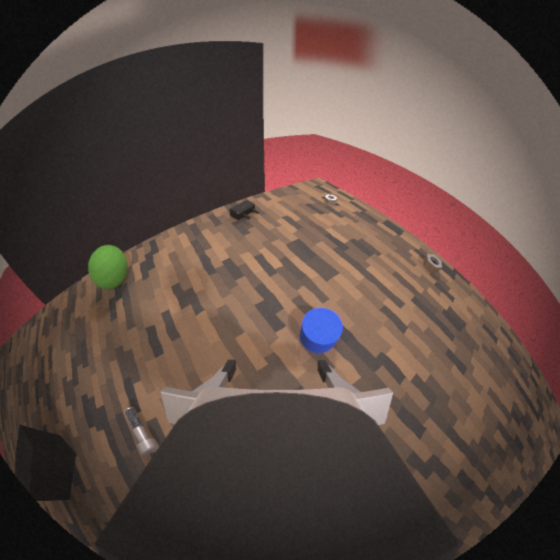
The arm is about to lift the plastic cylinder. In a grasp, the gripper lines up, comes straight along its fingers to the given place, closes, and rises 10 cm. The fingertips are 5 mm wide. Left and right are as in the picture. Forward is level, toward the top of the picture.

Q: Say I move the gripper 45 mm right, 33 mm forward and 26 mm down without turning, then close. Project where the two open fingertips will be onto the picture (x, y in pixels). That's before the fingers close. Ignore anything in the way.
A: (295, 337) and (356, 335)

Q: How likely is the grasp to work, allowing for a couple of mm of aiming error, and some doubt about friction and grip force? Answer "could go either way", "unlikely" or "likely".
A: likely
